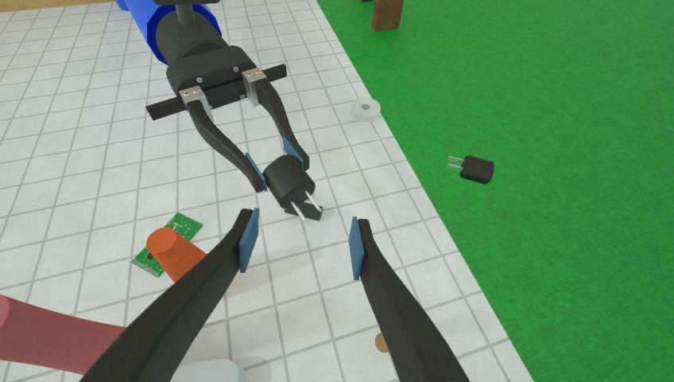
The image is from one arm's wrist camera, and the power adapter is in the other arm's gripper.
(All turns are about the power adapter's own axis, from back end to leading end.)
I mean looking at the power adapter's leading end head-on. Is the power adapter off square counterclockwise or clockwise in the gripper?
Counterclockwise
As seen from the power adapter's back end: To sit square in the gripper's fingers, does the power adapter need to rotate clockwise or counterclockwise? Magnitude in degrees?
Counterclockwise, 23.5 degrees
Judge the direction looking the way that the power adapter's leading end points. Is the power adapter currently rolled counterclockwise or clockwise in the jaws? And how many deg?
Clockwise, 23.5 degrees
